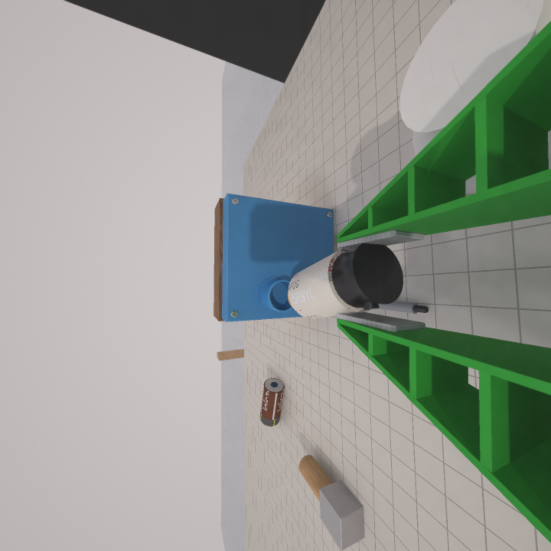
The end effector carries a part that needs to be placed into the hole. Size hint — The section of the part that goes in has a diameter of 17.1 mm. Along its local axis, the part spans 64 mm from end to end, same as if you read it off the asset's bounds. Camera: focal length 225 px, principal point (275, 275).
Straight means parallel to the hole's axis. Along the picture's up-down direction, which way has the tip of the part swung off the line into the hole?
Downward

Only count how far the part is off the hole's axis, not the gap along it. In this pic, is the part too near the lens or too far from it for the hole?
Too far

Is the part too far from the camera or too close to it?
Too far from the camera, by 5.4 mm.

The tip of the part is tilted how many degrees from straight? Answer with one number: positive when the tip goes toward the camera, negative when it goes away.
-2°

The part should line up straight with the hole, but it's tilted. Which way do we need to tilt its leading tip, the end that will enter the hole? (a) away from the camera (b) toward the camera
b

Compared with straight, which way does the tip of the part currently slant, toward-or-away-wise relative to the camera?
Away from the camera
